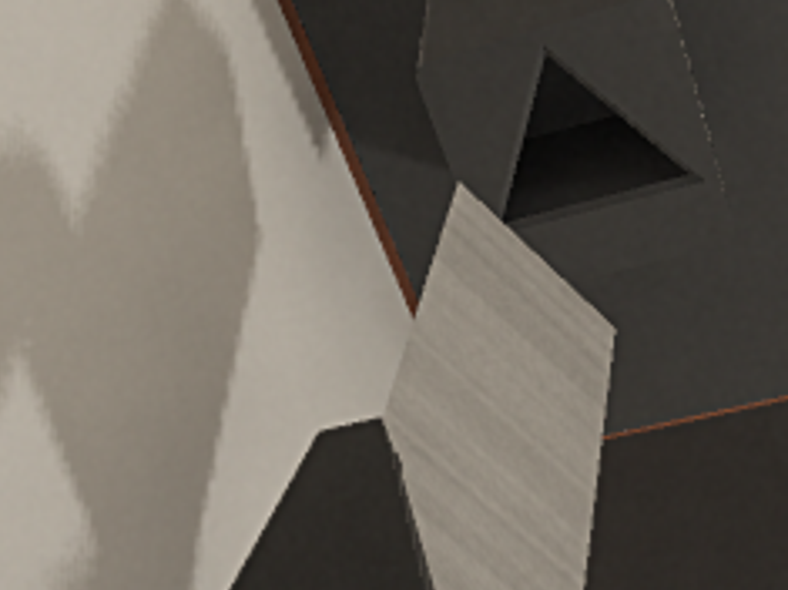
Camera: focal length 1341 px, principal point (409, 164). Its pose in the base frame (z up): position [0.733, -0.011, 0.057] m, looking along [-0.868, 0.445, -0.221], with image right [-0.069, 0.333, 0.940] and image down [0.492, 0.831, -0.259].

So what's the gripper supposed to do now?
Tilt the gripped insert's back end 8 degrees to the right and 2 degrees nearer to the camera, pivoting on its leading end. Roll it 3 degrees anticlockwise, as seen from its back end. Move the gripped insert 11.0 mm to the right. Then slide it straight in.

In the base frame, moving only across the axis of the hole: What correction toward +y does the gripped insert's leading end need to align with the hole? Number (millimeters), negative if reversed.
2.7

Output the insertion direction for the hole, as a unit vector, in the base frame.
[-1.00, 0.00, 0.00]

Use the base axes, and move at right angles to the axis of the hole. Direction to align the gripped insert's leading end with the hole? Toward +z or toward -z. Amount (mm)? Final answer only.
+z, 10.6 mm

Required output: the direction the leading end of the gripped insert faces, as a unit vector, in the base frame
[-0.99, 0.00, 0.14]

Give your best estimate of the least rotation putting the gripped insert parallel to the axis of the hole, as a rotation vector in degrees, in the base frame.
[0, -8, 0]

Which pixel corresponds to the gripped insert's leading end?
(492, 288)

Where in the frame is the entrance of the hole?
(578, 156)

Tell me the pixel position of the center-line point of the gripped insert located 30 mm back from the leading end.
(444, 478)

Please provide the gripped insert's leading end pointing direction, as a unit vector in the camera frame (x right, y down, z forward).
[0.20, -0.52, 0.83]

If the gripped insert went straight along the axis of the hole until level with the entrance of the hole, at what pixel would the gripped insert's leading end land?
(495, 160)
